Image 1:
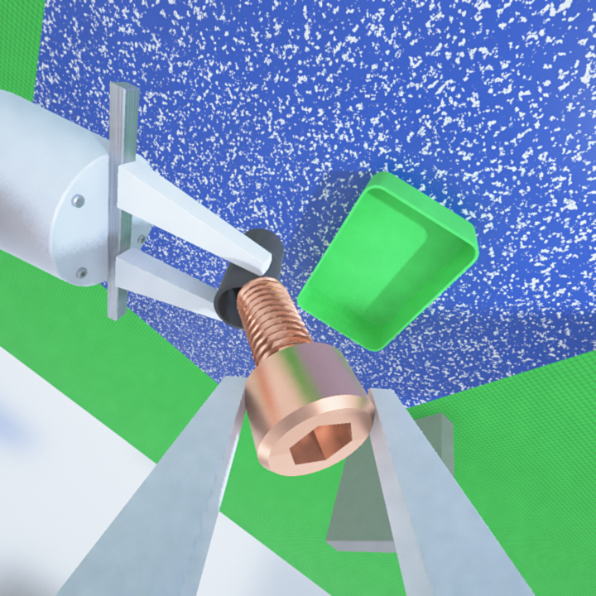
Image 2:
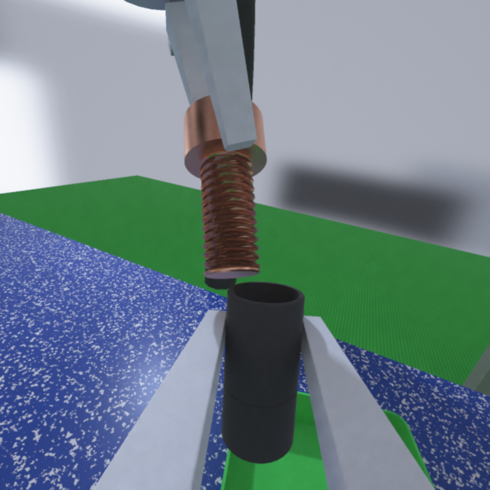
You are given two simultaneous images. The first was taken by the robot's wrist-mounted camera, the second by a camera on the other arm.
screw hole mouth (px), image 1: [243, 308]
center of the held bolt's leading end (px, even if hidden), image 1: [261, 297]
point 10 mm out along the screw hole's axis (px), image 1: [238, 325]
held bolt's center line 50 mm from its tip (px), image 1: [305, 404]
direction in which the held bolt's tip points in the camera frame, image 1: [-0.32, -0.58, 0.75]
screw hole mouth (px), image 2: [265, 291]
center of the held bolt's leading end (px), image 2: [232, 275]
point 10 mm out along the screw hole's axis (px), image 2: [267, 261]
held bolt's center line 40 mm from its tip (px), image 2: [226, 169]
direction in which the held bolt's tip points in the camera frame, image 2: [0.07, 0.97, -0.23]
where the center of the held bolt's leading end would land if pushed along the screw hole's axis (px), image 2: [232, 285]
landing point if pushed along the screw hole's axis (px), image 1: [262, 292]

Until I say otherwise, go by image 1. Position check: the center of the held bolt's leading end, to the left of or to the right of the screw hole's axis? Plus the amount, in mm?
right, 5.8 mm

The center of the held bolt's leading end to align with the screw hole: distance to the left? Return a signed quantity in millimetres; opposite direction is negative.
5.8

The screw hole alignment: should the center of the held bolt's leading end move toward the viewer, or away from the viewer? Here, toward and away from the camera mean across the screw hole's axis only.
away

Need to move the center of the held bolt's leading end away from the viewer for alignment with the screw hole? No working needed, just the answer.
yes

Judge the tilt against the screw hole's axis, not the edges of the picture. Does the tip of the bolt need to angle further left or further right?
Further right

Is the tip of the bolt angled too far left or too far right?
Too far left

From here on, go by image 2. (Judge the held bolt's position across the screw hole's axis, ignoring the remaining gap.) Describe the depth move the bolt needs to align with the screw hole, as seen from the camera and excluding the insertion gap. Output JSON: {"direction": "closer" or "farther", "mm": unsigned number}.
{"direction": "closer", "mm": 5.1}

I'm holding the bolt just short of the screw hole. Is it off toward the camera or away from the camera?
It's off away from the camera.
